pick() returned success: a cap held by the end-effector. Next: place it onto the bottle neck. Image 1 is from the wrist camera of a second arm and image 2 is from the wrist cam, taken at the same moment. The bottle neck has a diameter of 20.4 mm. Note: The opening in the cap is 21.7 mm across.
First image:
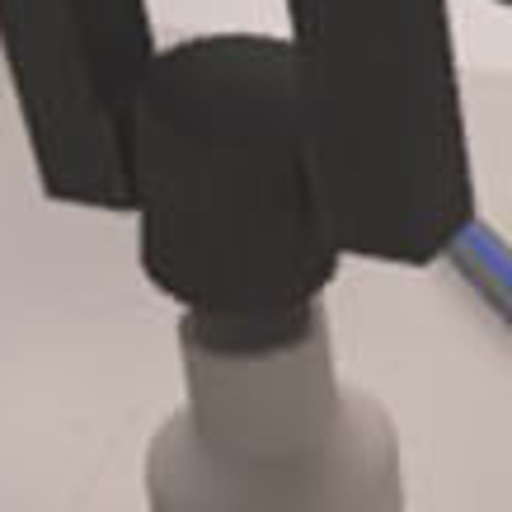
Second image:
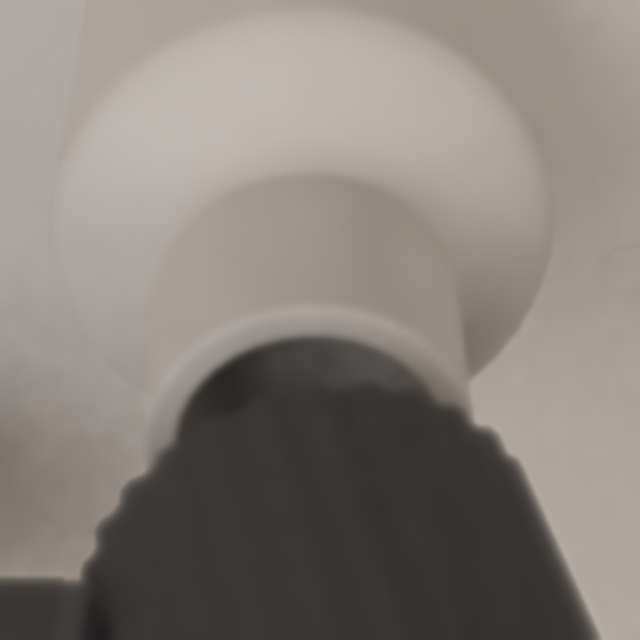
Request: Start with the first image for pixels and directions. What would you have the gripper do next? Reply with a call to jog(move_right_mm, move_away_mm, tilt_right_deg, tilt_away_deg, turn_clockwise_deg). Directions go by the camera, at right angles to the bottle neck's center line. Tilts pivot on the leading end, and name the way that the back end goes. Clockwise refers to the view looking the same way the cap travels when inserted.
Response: jog(0.3, 0.4, -8, 7, 0)
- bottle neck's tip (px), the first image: [252, 316]
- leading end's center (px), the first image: [240, 252]
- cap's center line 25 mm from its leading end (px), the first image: [246, 97]
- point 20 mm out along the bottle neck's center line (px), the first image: [233, 192]
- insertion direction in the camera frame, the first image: [0.00, 0.84, 0.55]
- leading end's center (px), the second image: [314, 574]
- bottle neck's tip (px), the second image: [310, 446]
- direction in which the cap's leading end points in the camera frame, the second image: [-0.27, -0.44, 0.86]
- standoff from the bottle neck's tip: 10.8 mm
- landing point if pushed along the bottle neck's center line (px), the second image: [310, 452]
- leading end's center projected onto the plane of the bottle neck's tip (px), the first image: [250, 318]
